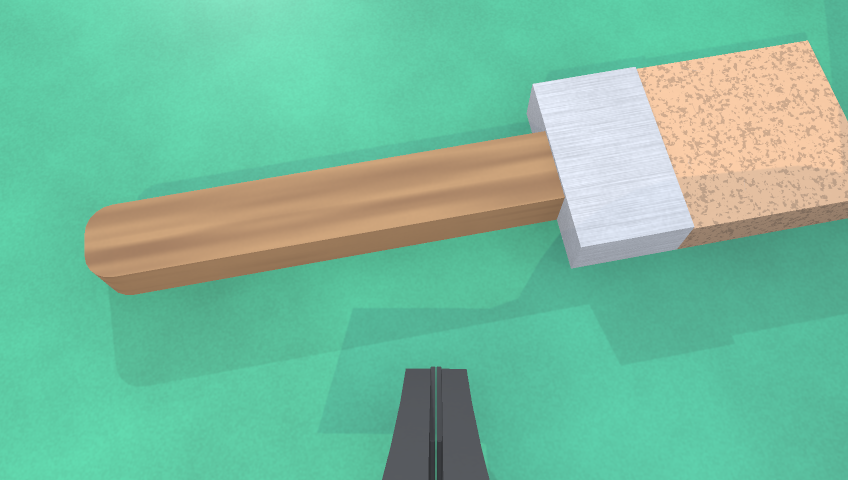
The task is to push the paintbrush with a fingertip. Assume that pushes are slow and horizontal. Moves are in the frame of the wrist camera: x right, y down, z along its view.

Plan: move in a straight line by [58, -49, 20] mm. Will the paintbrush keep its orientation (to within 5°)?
No
